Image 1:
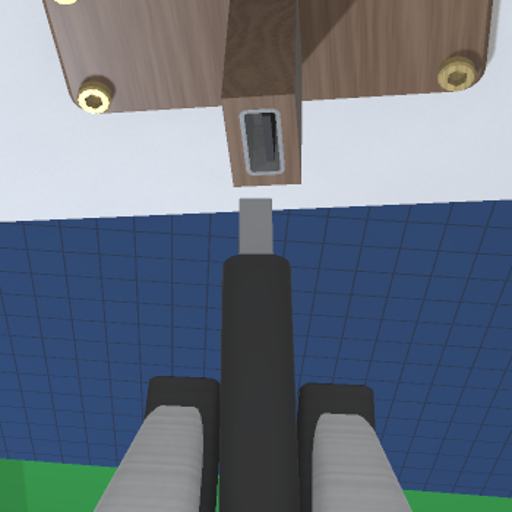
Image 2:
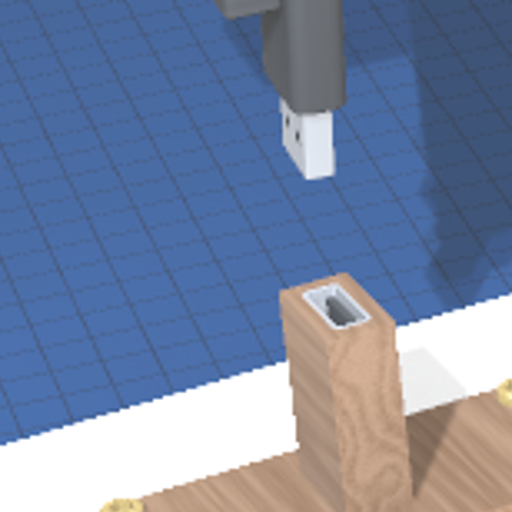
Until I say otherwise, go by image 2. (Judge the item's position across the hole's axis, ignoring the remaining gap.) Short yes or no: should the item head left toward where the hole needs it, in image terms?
No
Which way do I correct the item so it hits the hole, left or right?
right
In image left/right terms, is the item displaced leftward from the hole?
Yes
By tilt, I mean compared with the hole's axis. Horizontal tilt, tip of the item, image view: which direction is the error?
Left
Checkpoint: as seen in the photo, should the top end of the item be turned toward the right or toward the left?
left
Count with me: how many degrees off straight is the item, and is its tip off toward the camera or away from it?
2.2 degrees, away from the camera.
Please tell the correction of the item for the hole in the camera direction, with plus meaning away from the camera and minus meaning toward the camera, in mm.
-4 mm
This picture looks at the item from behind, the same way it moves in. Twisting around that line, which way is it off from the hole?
Clockwise.
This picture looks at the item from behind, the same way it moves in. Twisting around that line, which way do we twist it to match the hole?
Counterclockwise.
